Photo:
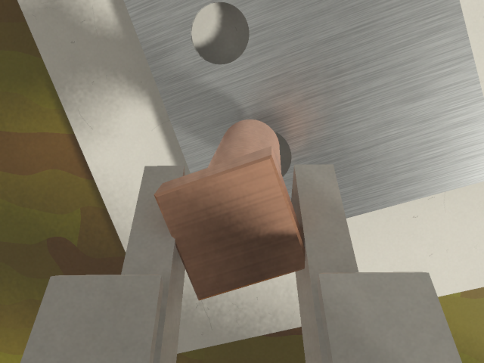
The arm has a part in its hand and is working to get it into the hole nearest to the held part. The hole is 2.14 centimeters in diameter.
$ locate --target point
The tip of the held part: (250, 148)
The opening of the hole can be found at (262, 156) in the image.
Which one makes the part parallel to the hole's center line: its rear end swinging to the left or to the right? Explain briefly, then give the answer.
Leading end at (250, 148)
50 mm back along its center line: (241, 191)
If it were straight, that would be at (217, 191)
The difference has a component of 24.2 px to the right
At about 4.05 px/mm, that's 24.2 / 4.05 = 6.0 mm
Its rear end leans asin(6.0 / 50) = 7° that way, so its leading end points to the left
=> Left
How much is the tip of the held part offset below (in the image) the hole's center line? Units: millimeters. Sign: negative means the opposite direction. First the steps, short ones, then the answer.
Leading end at (250, 148), hole at (262, 156)
Gap along the axis ≈ 17.3 mm
Pushed straight in, it lands at (257, 138)
Its miss has a component of 17.7 px toward the top of the picture
Scale that way ≈ 2.63 px/mm
Offset = 17.7 / 2.63 = 6.7 mm
=> -6.7
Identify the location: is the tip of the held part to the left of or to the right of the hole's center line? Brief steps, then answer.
Leading end at (250, 148), hole at (262, 156)
Gap along the axis ≈ 17.3 mm
Pushed straight in, it lands at (257, 138)
Its miss has a component of 5.5 px to the left
Scale that way ≈ 2.66 px/mm
Offset = 5.5 / 2.66 = 2.1 mm
=> Left
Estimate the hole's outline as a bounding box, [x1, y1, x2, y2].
[234, 128, 291, 184]
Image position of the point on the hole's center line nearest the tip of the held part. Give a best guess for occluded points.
(256, 168)
